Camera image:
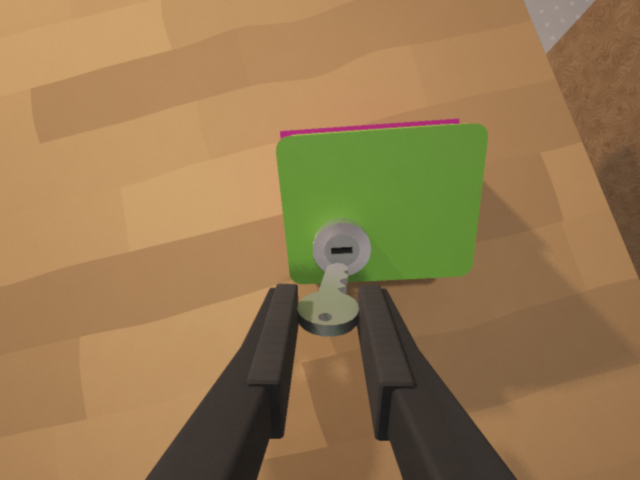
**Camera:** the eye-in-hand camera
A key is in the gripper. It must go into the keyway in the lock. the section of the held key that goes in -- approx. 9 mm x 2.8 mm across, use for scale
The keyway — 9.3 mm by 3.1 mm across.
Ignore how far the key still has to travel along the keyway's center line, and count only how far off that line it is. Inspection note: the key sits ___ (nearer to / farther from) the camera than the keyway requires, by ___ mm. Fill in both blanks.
Farther from, 2.6 mm
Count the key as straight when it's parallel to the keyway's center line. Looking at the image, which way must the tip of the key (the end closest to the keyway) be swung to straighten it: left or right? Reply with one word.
left
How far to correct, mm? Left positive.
-1.8 mm
